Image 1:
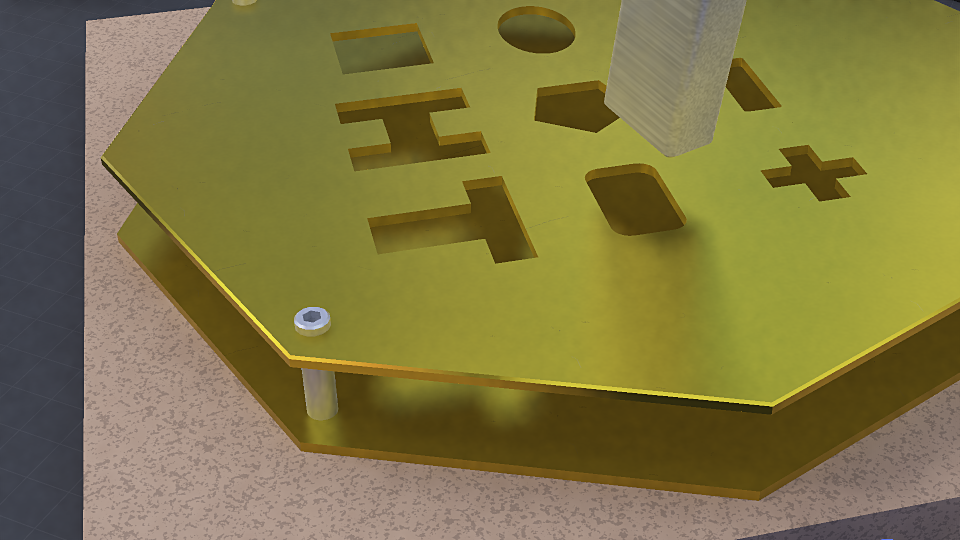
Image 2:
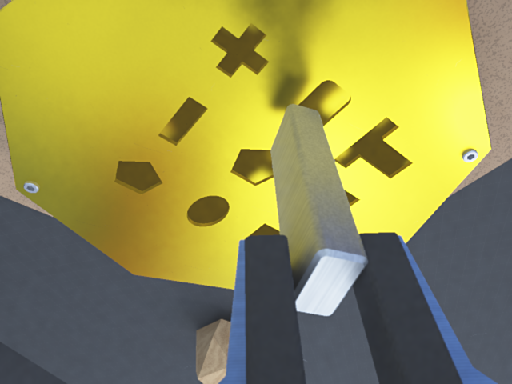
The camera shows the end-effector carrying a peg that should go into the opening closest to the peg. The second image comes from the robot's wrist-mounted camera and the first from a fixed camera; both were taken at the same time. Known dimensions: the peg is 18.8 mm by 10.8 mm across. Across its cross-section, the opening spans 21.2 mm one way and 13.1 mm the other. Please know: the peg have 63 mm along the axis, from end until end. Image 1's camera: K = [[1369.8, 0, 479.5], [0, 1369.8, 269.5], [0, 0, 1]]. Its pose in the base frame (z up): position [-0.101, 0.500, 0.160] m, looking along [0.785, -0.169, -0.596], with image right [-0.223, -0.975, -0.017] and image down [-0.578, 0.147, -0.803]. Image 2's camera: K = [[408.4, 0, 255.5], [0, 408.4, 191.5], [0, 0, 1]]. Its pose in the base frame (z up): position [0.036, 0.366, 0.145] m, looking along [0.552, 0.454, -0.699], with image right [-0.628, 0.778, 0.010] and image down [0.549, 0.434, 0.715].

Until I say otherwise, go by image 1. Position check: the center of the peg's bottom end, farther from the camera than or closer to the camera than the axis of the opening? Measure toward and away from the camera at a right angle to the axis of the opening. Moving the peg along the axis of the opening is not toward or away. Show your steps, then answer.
Image 1: leading end at (656, 124), opening at (634, 198)
Image 2: leading end at (294, 131), opening at (318, 109)
Let g be the gap along the axis, d the offset away from image 1's camera, and s the offset to the right in image 1
s ≈ 3.0 mm
In image 1 it looks 12.8 mm out along the axis: 0.83 g + 0.55 d = 12.8
In image 2 it looks -8.9 mm across the axis (right is positive): -0.97 d - 0.26 s = -8.9
Solving: g = 9.9 mm, d = 8.4 mm
Final answer: farther

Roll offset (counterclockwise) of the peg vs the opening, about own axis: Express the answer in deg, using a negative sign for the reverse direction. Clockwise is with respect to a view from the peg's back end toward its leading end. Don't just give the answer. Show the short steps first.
Across its leading end, its midline runs from (626, 98) to (688, 151)
Matched to the opening, that would run from (641, 95) to (672, 154)
So it's rolled about 21° counterclockwise
Final answer: 21

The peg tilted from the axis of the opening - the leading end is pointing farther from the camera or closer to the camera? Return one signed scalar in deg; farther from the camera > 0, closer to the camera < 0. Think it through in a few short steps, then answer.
Leading end at (656, 124)
20 mm back along its center line: (677, 24)
If it were straight, that would be at (664, 18)
The difference has a component of 4.9 px closer to the camera
At about 2.77 px/mm, that's 4.9 / 2.77 = 1.8 mm
Its back end leans asin(1.8 / 20) = 5° that way, so its leading end points farther from the camera
Final answer: 5

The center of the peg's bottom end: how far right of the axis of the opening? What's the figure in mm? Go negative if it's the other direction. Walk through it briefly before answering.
Leading end at (656, 124), opening at (634, 198)
Gap along the axis ≈ 9.8 mm
Pushed straight in, it lands at (653, 172)
Its miss has a component of 17.3 px right
Scale that way ≈ 5.8 px/mm
Offset = 17.3 / 5.8 = 3.0 mm
Final answer: 3.0

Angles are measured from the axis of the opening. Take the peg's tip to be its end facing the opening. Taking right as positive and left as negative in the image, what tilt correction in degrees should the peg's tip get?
6°

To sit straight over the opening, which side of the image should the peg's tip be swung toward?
Right

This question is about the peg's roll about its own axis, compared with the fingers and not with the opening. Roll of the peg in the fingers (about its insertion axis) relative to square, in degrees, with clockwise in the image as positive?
18°

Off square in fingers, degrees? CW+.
+18°
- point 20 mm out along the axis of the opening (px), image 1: (640, 95)
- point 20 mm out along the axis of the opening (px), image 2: (326, 147)
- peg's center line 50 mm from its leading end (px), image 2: (316, 241)
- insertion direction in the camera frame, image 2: [-0.01, -0.71, 0.70]
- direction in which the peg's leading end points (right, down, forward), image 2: [-0.03, -0.61, 0.79]
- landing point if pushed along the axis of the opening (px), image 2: (291, 114)

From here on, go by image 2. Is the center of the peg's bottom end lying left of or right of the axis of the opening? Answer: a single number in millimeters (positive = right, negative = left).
-8.9

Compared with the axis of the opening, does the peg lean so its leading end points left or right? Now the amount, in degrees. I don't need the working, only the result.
left, 3°
